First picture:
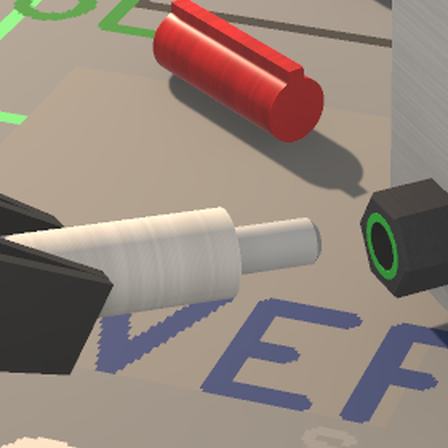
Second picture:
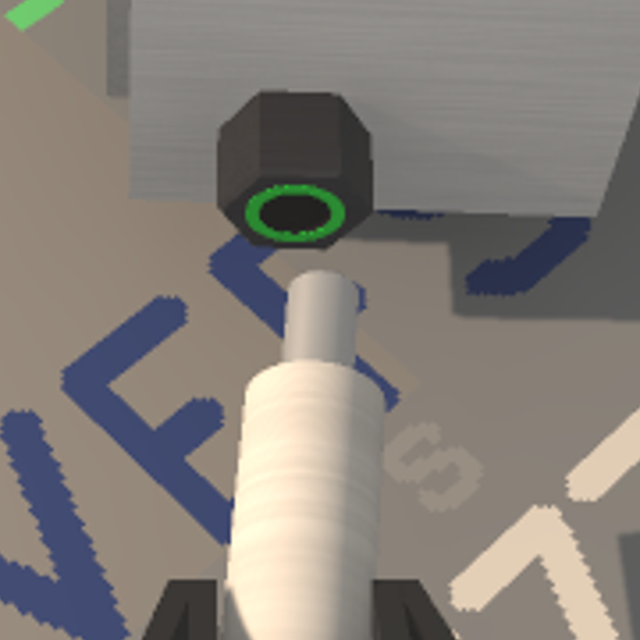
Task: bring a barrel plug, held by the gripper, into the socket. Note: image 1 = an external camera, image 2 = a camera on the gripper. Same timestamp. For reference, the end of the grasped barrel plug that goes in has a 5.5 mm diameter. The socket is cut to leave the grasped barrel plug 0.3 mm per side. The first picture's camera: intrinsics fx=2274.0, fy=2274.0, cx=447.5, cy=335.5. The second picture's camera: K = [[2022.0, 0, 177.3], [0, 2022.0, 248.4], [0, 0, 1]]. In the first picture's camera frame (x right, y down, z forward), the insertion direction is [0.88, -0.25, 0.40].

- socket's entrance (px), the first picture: x=382, y=246
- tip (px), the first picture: x=315, y=240
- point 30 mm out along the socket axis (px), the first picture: x=148, y=306
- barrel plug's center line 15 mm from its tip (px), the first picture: x=192, y=257
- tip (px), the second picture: x=324, y=284
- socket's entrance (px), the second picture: x=295, y=213
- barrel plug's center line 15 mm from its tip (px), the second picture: x=311, y=446
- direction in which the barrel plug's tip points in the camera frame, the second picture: [0.10, -0.79, 0.61]
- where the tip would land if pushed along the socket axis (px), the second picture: x=323, y=182
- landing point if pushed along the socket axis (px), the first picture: x=389, y=221

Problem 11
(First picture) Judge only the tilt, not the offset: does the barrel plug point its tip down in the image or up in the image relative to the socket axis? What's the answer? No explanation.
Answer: down

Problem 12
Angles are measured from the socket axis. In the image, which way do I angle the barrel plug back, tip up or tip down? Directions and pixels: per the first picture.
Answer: Tip up

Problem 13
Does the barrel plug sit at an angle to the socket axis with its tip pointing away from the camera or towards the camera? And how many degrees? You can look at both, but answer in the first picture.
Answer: 1.3° towards

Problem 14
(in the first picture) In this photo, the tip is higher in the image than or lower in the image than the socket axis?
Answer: higher

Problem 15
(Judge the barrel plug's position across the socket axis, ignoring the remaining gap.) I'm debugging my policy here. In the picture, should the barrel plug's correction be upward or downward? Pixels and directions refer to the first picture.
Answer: Downward

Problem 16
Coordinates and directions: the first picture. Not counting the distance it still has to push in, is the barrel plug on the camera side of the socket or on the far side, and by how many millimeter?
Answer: On the camera side, 4.2 mm.

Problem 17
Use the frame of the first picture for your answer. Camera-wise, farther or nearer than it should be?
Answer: Nearer
